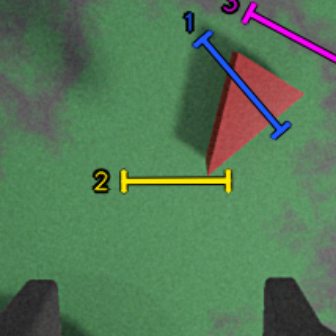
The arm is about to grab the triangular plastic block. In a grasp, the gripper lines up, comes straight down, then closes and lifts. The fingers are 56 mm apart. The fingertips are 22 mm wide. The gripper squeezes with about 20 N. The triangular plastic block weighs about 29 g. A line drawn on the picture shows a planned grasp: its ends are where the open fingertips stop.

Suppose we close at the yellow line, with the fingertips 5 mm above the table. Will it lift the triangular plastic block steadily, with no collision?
No
